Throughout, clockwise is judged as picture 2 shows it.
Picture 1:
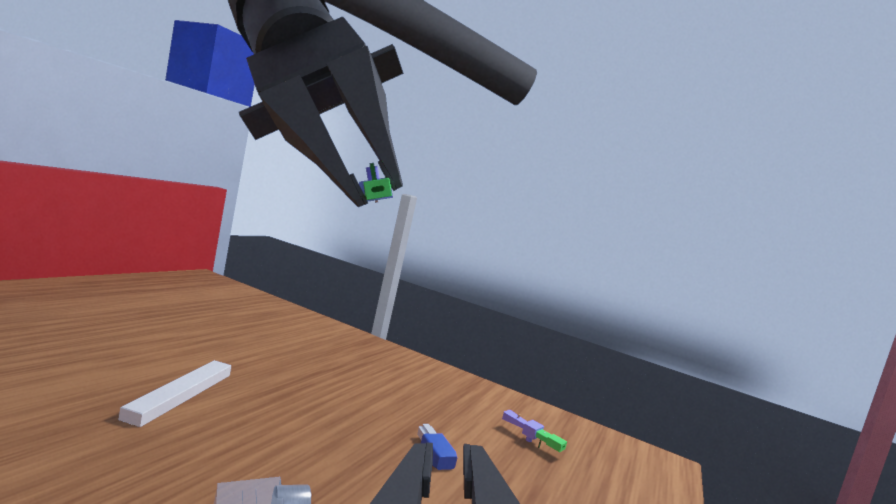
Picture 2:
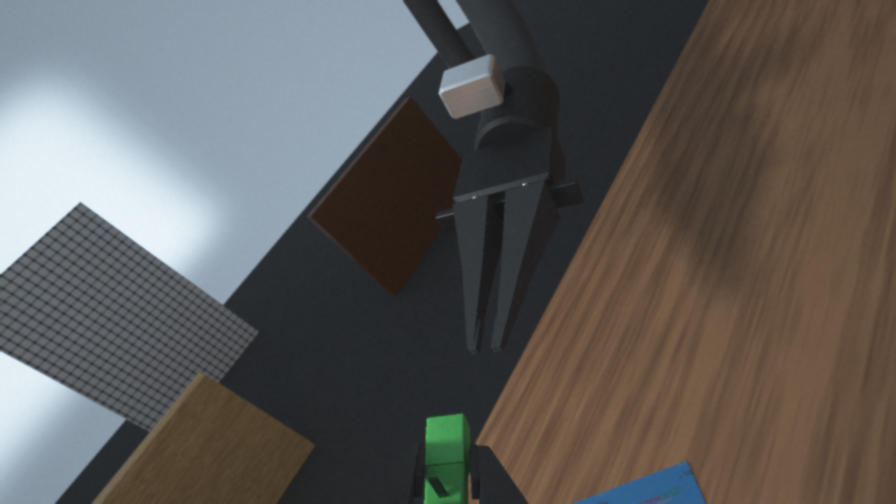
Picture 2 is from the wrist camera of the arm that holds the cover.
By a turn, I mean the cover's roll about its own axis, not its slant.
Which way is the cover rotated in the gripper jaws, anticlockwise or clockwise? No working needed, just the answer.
anticlockwise
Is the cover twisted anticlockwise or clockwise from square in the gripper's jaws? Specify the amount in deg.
anticlockwise, 16°
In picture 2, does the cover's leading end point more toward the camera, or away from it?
away
